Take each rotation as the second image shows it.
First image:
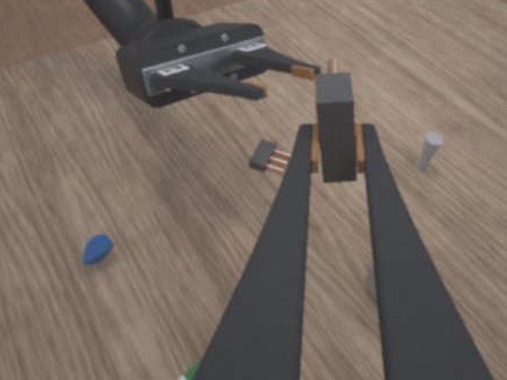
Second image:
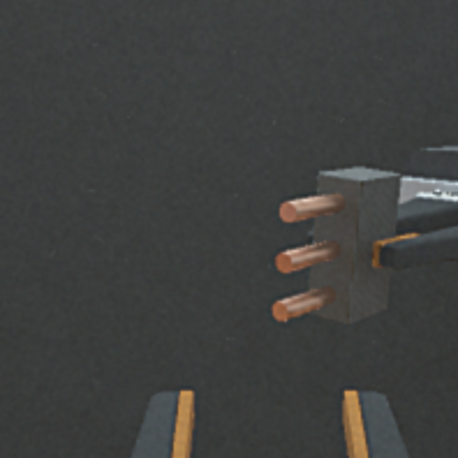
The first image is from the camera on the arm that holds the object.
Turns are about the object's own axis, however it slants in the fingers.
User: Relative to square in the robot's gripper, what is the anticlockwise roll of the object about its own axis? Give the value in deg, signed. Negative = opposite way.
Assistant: -4
